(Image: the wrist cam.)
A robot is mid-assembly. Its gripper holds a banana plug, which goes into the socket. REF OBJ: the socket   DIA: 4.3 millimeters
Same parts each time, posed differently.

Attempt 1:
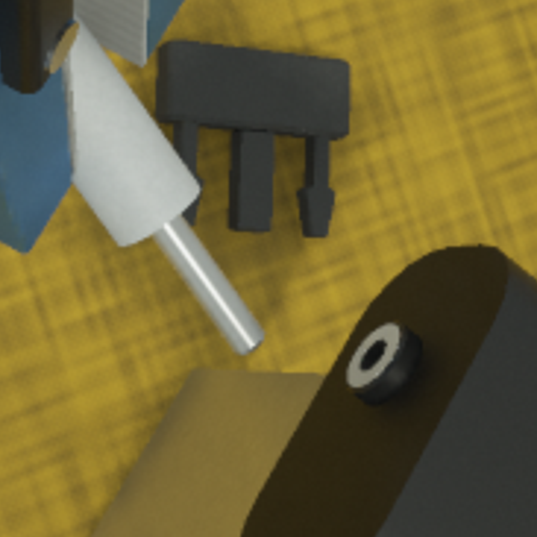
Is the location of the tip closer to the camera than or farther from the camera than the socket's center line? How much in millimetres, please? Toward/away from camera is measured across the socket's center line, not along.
farther, 2.5 mm

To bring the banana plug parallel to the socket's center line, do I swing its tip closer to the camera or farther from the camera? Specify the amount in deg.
farther, 3 degrees

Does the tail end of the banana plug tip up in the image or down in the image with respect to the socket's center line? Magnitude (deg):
up, 17 degrees

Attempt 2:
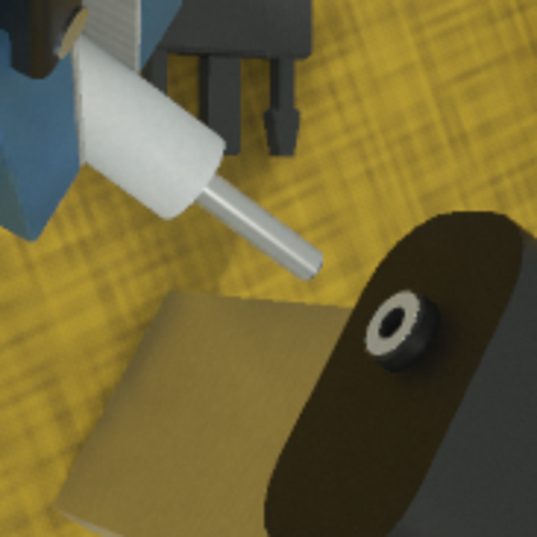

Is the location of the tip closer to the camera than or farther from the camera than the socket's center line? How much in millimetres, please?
closer, 0.1 mm

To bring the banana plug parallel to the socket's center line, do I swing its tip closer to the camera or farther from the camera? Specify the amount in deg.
farther, 4 degrees

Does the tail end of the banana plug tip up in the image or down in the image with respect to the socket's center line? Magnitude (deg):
up, 1 degree

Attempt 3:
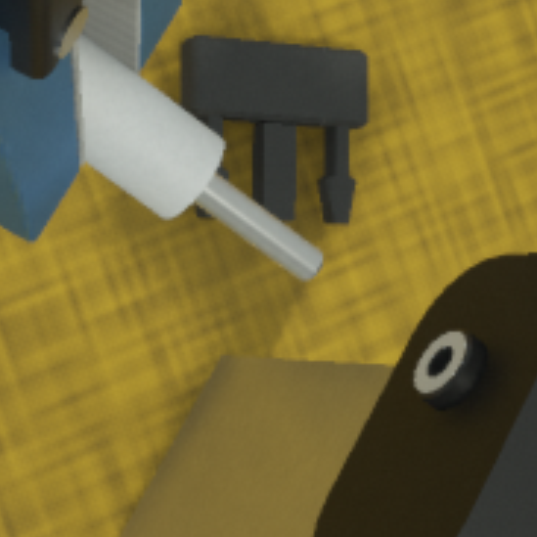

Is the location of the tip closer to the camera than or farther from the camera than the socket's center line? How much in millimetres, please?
0.0 mm

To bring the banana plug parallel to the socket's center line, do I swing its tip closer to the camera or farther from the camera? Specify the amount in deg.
0 degrees

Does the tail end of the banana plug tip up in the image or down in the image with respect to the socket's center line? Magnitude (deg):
0 degrees
